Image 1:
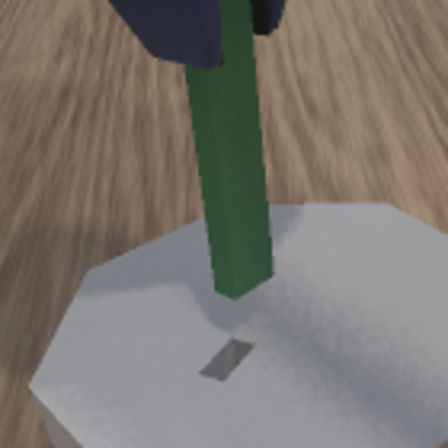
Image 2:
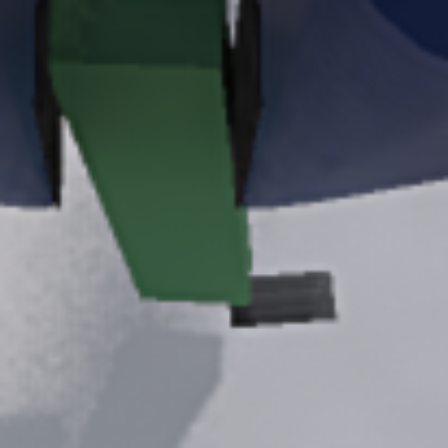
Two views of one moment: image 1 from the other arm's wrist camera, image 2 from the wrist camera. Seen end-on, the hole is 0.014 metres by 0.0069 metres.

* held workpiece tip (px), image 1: (245, 283)
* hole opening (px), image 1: (227, 359)
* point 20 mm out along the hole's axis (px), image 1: (212, 289)
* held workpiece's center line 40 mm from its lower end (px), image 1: (225, 111)
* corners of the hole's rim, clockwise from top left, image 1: (231, 337), (255, 344), (223, 381), (198, 374)
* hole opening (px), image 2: (281, 299)
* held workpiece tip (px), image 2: (196, 278)
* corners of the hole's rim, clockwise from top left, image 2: (226, 278), (330, 270), (337, 319), (231, 328)
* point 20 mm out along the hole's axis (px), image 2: (296, 255)
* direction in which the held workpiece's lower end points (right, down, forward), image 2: [0.10, 0.26, 0.96]
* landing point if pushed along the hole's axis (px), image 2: (192, 306)
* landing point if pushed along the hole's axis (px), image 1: (253, 329)
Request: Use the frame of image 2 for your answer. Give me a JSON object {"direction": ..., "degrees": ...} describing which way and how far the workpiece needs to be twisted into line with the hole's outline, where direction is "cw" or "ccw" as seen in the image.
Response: {"direction": "ccw", "degrees": 10}
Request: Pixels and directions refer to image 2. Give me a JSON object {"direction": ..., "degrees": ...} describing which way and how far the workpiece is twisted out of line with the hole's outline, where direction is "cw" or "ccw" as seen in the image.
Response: {"direction": "cw", "degrees": 10}
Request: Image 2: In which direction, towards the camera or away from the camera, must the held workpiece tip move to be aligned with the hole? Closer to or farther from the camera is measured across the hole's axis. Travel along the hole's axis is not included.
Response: away
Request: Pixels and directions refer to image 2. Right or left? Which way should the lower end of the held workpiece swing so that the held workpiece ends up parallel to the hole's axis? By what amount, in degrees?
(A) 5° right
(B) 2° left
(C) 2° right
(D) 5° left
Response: D
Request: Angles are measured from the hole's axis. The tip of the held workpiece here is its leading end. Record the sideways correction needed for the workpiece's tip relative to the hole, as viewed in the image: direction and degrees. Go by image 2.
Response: Left, 5°
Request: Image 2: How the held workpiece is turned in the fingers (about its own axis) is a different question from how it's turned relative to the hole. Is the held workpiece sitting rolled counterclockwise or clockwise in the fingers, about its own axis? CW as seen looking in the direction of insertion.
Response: clockwise
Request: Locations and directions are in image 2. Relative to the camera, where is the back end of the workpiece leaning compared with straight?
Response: Toward the camera
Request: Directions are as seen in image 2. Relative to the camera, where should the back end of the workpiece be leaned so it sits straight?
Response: Away from the camera
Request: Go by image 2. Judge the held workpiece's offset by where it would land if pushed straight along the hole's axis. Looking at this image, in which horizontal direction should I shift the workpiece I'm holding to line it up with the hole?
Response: To the right.
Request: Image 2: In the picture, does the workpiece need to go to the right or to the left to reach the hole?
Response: It needs to go to the right.
